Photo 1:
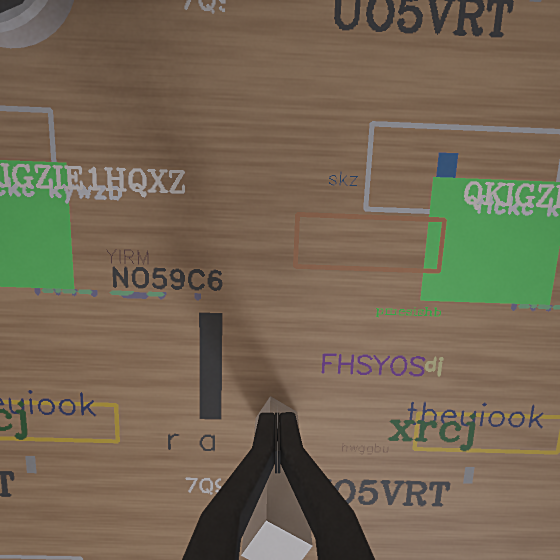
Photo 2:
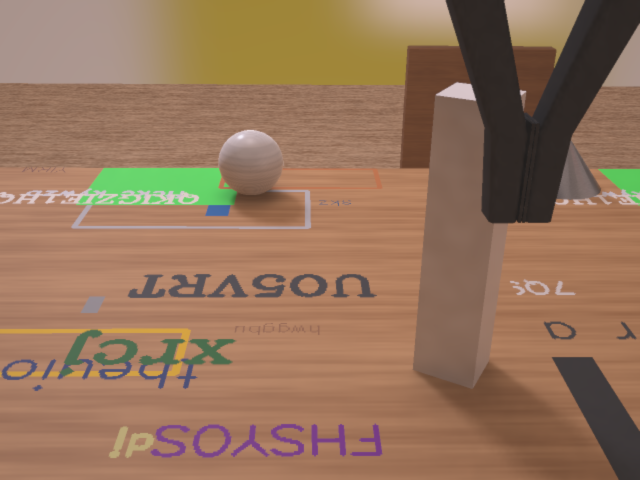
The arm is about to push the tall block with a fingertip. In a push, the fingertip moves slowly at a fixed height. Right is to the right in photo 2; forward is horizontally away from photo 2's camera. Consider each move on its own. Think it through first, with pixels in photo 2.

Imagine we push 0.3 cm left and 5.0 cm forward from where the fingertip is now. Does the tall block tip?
Center of mass: (464, 241)
Path: (515, 215) to (470, 157)
The push is 8.5 cm up, and the edge of the base is 1.2 cm past the center of mass.
Tipping takes table friction over about 0.1, and most tables have more.
Answer: Yes.

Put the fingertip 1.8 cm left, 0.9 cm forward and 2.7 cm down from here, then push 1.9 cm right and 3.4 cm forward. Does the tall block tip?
Center of mass: (464, 241)
Path: (438, 283) to (477, 236)
The push is 5.9 cm up, and the edge of the base is 1.1 cm past the center of mass.
Tipping takes table friction over about 0.2, and most tables have more.
Answer: Yes.
